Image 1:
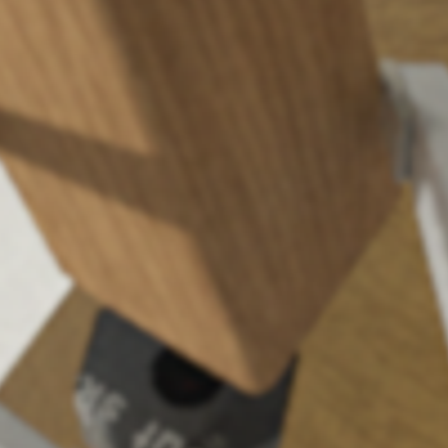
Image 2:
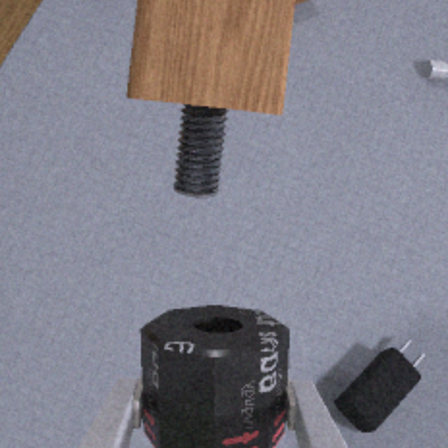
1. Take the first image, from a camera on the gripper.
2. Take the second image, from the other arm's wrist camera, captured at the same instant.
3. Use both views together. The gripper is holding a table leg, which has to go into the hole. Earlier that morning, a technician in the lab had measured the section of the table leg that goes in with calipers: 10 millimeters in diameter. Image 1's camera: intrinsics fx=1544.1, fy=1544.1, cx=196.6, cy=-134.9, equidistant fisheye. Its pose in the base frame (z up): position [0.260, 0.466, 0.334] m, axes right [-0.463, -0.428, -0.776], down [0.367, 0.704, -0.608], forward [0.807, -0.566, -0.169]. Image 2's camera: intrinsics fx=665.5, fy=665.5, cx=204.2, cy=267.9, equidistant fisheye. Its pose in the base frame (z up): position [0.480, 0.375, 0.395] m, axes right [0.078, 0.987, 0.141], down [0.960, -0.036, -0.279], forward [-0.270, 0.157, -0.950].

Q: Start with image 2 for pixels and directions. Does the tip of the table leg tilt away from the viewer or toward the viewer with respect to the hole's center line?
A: Away
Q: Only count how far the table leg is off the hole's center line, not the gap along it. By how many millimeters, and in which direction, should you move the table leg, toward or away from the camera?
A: 6.6 mm toward the camera
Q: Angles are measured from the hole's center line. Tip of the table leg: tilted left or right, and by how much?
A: Left by 6°
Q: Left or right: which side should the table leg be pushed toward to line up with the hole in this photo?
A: right
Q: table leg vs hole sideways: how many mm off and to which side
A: 4.9 mm, left
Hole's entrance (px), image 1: [187, 374]
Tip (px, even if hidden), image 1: [255, 297]
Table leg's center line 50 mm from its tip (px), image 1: [181, 101]
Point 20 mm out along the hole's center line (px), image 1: [188, 322]
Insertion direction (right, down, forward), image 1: [-0.01, 0.62, 0.78]
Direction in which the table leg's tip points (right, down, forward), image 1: [0.17, 0.61, 0.77]
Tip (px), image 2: [195, 191]
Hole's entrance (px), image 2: [218, 324]
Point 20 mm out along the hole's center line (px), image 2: [218, 233]
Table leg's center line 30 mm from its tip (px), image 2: [211, 51]
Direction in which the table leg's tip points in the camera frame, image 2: [-0.11, 0.92, 0.39]
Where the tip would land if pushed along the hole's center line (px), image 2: [195, 315]
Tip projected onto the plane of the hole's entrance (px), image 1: [246, 372]
